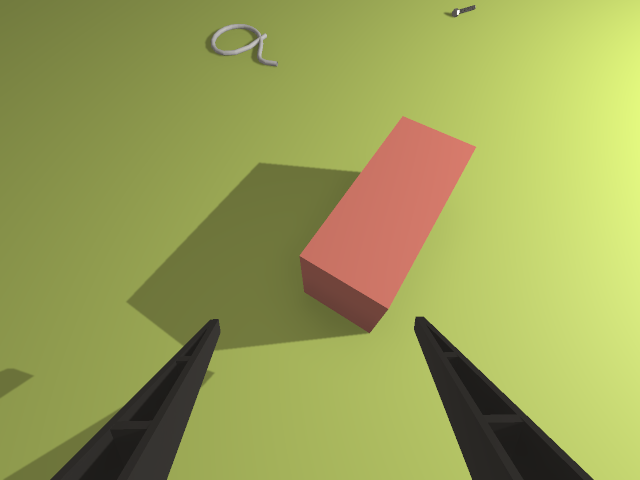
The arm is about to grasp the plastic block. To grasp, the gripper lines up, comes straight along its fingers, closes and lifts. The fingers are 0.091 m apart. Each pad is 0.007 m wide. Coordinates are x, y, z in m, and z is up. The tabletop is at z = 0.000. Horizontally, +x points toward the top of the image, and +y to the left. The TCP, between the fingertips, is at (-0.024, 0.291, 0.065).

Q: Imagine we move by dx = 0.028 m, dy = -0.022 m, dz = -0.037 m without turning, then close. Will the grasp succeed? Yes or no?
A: No

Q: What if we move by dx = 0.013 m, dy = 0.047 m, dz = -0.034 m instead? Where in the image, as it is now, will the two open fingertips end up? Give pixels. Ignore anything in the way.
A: (158, 316) and (314, 314)

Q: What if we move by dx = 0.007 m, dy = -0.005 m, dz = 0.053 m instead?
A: (193, 268) and (472, 264)
